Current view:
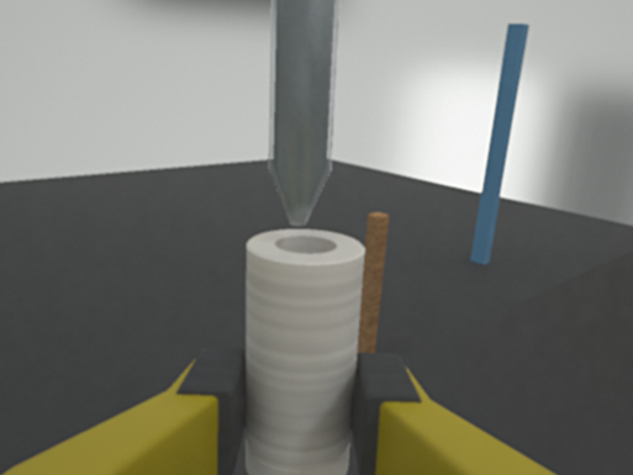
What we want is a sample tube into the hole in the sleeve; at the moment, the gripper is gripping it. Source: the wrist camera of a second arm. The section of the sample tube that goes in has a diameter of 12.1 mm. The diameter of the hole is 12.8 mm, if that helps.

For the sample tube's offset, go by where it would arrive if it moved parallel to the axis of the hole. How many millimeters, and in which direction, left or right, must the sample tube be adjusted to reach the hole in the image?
2 mm, right
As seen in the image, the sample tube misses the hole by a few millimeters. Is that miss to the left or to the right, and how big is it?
To the left, 2 mm
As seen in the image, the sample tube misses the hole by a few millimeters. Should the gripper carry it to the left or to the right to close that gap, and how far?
To the right, 2 mm
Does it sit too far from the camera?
No.
